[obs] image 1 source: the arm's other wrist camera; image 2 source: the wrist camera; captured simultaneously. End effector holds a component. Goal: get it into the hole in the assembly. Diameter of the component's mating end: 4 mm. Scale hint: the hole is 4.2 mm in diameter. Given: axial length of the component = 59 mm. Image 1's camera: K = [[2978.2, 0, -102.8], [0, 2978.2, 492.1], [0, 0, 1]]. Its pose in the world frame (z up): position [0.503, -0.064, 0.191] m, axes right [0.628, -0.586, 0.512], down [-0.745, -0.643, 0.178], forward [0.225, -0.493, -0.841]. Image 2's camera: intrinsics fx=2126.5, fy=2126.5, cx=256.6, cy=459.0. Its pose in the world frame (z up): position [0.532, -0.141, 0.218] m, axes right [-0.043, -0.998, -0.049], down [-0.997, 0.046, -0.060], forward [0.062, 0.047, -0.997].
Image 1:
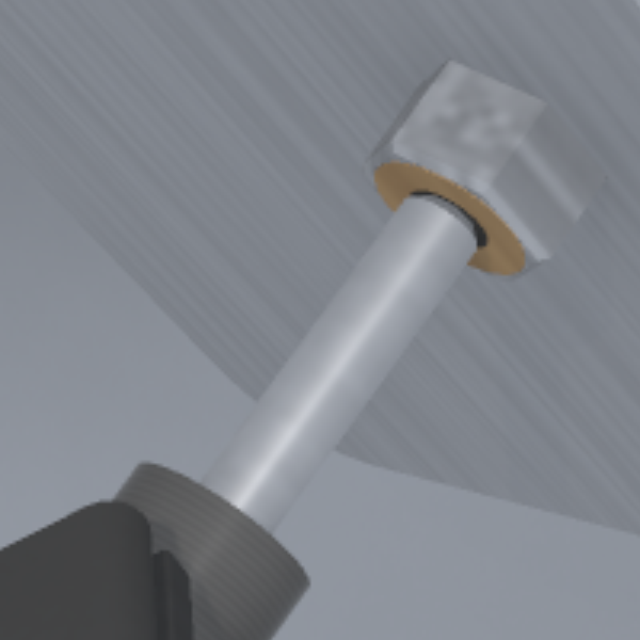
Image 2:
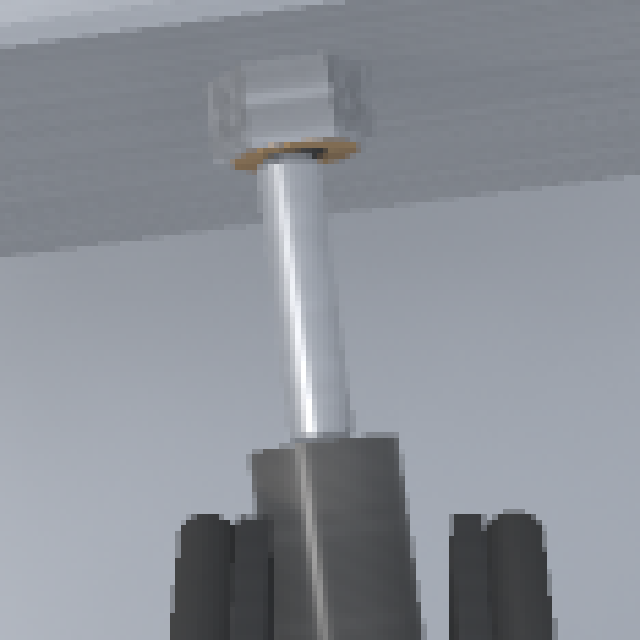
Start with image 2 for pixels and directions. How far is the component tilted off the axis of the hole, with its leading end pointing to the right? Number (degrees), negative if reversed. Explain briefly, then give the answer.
Leading end at (286, 158)
20 mm back along its center line: (327, 476)
If it were straight, that would be at (326, 476)
The difference has a component of 0.6 px to the right
At about 16.2 px/mm, that's 0.6 / 16.2 = 0.0 mm
Its back end leans asin(0.0 / 20) = 0° that way
Answer: 0
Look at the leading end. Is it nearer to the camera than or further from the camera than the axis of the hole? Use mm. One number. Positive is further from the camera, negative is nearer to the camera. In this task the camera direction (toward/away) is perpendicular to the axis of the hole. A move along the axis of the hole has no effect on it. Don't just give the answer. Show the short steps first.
Image 2: leading end at (286, 158), hole at (295, 155)
Image 1: leading end at (447, 214), hole at (449, 218)
Let g be the gap along the axis, d the offset away from image 2's camera, and s the offset to the right in image 2
s ≈ -0.6 mm
In image 2 it looks 0.1 mm out along the axis: 0.98 g + 0.2 d = 0.1
In image 1 it looks -0.2 mm across the axis (right is positive): -0.61 d + 0.79 s = -0.2
Solving: g = 0.2 mm, d = -0.4 mm
Answer: -0.4
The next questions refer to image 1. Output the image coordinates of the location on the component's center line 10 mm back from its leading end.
(323, 386)
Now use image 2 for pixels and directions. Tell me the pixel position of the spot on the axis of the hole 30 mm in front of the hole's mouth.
(355, 633)
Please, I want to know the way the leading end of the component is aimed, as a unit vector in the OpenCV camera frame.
[-0.12, -0.99, 0.04]
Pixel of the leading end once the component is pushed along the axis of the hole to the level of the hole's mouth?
(286, 155)
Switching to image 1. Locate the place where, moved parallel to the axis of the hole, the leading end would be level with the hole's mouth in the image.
(449, 211)
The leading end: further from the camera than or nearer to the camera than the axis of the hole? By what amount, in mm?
0.7 mm nearer
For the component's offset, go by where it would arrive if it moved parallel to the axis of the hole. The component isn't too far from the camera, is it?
No, it isn't.
